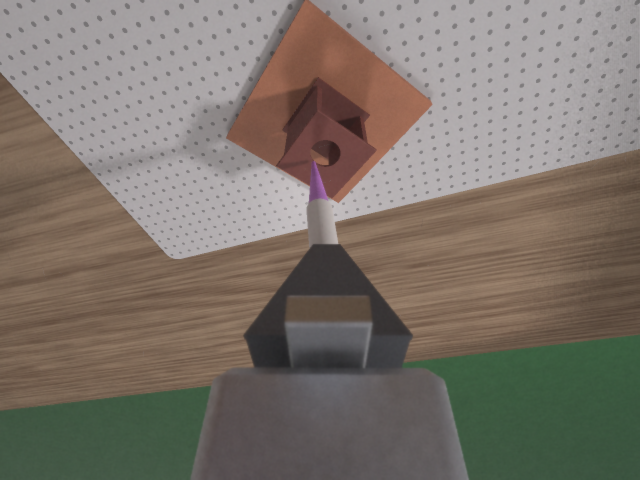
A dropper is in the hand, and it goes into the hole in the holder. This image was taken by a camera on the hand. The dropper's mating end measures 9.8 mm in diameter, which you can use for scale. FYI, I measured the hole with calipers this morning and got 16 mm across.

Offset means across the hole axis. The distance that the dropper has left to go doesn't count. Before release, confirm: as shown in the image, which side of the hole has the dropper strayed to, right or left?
Left
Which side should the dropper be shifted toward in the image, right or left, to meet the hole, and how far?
Right, 6 mm
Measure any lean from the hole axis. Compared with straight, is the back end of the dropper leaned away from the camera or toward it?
Toward the camera
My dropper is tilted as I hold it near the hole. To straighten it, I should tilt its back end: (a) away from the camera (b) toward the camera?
a
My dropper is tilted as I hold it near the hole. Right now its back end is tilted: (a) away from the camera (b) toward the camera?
b
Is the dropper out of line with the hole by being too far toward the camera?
No
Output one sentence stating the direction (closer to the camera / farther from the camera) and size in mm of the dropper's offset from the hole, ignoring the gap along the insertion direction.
The dropper is 4 mm farther from the camera.
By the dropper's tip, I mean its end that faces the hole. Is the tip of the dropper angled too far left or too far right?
Too far left
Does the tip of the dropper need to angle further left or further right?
Further right
